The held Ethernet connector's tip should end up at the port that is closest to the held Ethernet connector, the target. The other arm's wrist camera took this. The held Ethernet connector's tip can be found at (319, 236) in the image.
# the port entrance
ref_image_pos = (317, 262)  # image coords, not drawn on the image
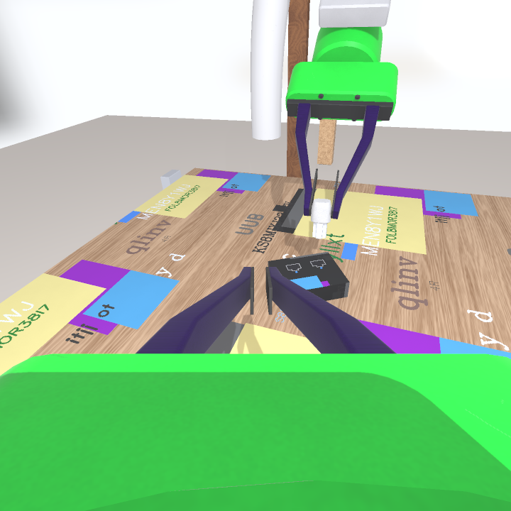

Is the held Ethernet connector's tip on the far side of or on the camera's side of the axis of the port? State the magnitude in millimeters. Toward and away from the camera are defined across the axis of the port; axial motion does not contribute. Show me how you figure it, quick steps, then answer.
Tip at (319, 236), port at (317, 262)
Gap along the axis ≈ 26.4 mm
Pushed straight in, it lands at (317, 260)
Its miss has a component of 2.5 px away from the camera
Scale that way ≈ 0.62 px/mm
Offset = 2.5 / 0.62 = 4.0 mm
Final answer: 4.0 mm to the far side

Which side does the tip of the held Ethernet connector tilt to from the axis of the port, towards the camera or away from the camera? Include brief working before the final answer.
Tip at (319, 236)
30 mm back along its center line: (321, 204)
If it were straight, that would be at (321, 205)
The difference has a component of 1.6 px away from the camera
At about 0.52 px/mm, that's 1.6 / 0.52 = 3.1 mm
Its tail end leans asin(3.1 / 30) = 6° that way, so its tip points towards the camera
Final answer: Towards
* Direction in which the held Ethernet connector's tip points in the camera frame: [0.03, 0.88, 0.48]
